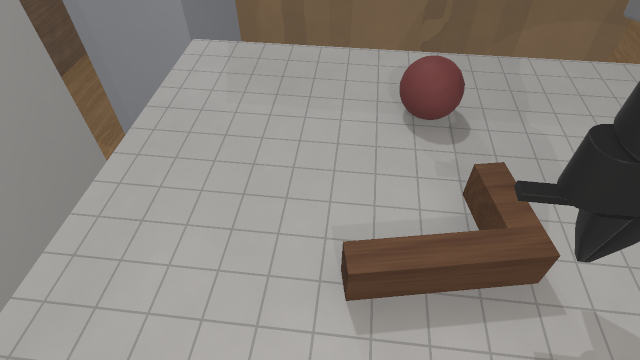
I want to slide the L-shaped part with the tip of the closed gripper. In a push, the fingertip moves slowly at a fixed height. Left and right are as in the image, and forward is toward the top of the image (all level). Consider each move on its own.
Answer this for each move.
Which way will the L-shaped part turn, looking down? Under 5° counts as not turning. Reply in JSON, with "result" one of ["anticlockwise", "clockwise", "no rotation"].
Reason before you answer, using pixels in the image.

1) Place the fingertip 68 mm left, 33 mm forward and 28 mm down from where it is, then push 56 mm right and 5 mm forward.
Center of mass: (462, 244)
Path: (450, 240) to (523, 234)
Looking along the push, its line passes 12 mm left of the center of mass.
Pushing on the left turns it clockwise.
Answer: {"result": "clockwise"}

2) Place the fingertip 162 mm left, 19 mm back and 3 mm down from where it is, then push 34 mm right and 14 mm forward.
Center of mass: (462, 244)
Path: (322, 289) to (376, 268)
Looking along the push, its line passes 1 mm right of the center of mass.
That leaves almost no lever to turn it.
Answer: {"result": "no rotation"}

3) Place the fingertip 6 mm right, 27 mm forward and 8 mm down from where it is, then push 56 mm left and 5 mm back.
Center of mass: (462, 244)
Path: (566, 230) to (486, 237)
Looking along the push, its line passes 1 mm left of the center of mass.
That leaves almost no lever to turn it.
Answer: {"result": "no rotation"}
